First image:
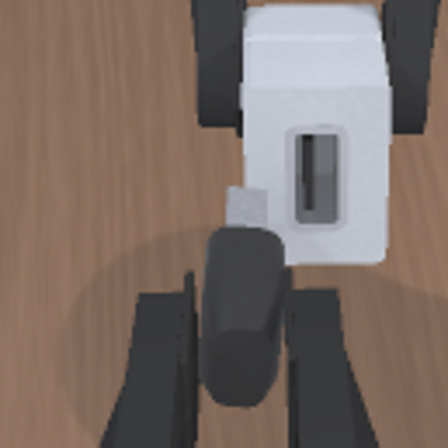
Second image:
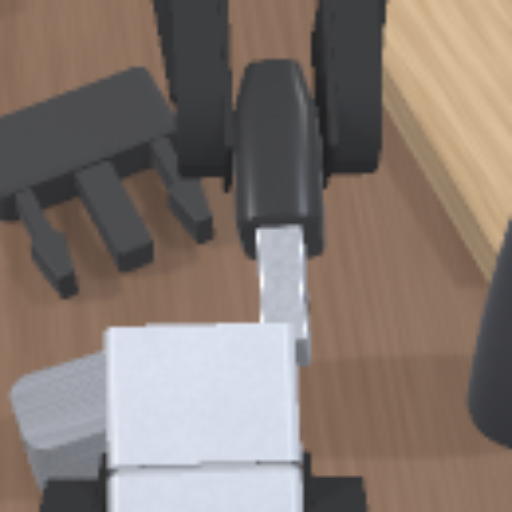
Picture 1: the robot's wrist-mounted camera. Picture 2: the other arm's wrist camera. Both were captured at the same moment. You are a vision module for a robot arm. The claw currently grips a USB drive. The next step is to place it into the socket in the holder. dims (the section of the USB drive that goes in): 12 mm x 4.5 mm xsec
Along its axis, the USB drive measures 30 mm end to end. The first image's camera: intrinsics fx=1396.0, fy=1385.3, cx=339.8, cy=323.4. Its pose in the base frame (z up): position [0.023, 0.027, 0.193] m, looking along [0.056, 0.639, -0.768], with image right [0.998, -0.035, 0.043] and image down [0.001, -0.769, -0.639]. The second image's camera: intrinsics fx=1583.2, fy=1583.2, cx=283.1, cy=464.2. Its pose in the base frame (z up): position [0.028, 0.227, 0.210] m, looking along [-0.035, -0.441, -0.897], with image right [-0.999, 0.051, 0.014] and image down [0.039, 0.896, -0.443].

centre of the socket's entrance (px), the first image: (316, 179)
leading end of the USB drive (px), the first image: (243, 230)
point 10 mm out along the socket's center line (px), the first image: (319, 223)
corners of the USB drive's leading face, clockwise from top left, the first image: (228, 185), (265, 188), (257, 273), (220, 270)
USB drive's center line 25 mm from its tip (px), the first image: (240, 342)
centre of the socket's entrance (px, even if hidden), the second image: (199, 363)
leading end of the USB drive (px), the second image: (287, 355)
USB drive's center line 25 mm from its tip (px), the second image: (276, 123)
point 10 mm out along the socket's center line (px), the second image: (196, 267)
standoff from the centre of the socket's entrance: 2.3 mm
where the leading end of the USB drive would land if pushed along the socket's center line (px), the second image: (288, 376)
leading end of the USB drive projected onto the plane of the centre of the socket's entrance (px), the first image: (243, 220)
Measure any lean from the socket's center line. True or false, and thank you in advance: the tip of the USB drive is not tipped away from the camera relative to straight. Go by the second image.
False
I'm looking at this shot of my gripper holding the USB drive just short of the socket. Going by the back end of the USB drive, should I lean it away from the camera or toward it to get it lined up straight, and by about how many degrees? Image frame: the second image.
Away from the camera, 4°
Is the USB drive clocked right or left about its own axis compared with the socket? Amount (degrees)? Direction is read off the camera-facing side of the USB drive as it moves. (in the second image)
left, 7°
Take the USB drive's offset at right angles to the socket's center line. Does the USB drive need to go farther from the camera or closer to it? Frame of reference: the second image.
Closer to the camera, by 6.0 mm.
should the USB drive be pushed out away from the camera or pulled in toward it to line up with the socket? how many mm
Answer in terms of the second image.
pulled in toward the camera, 6.0 mm
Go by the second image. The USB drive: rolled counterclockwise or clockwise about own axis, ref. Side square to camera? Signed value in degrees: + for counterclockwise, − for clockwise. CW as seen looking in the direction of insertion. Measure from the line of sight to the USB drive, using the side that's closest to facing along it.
-3
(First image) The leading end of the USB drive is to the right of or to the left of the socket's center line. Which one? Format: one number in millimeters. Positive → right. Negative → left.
-9.1
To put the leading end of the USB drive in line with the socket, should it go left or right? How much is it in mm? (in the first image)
right, 9.1 mm
